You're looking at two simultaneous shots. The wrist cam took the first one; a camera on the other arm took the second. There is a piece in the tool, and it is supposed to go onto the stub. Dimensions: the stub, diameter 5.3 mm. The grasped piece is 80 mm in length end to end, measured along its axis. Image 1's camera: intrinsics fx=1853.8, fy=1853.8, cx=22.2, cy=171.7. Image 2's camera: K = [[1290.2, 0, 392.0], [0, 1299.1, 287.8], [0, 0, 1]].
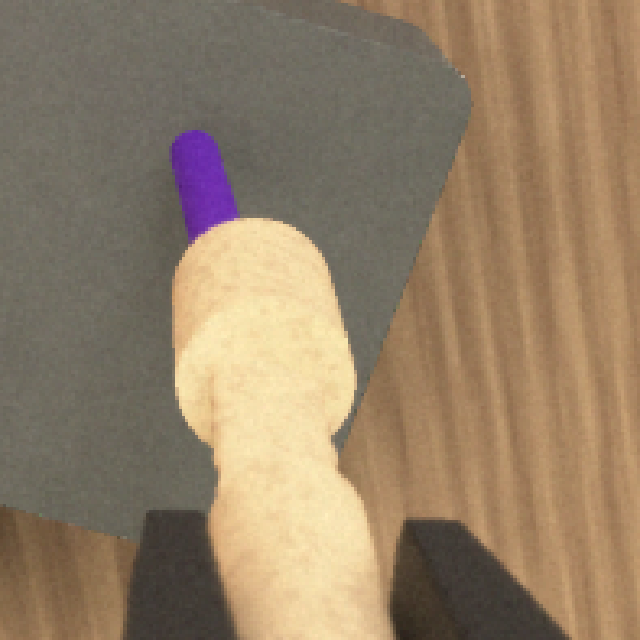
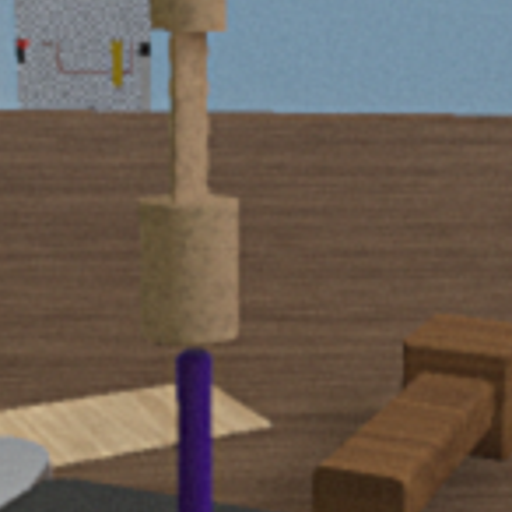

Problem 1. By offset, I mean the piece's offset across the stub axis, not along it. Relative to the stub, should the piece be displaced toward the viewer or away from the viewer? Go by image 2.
Away from the viewer
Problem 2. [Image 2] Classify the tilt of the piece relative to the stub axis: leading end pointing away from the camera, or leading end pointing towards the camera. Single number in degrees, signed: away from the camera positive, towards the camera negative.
-3
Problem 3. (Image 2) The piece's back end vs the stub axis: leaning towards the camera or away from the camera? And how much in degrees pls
3° away
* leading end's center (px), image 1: (251, 291)
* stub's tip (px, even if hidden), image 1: (228, 277)
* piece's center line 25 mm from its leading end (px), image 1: (270, 412)
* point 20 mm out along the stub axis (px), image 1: (252, 366)
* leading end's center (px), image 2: (190, 335)
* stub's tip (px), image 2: (193, 351)
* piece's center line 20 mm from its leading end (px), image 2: (189, 196)
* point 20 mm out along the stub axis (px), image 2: (192, 216)
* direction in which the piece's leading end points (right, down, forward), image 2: [-0.02, 0.98, 0.19]
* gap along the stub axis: 3 mm
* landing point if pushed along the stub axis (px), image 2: (190, 355)
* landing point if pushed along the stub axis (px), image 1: (248, 279)
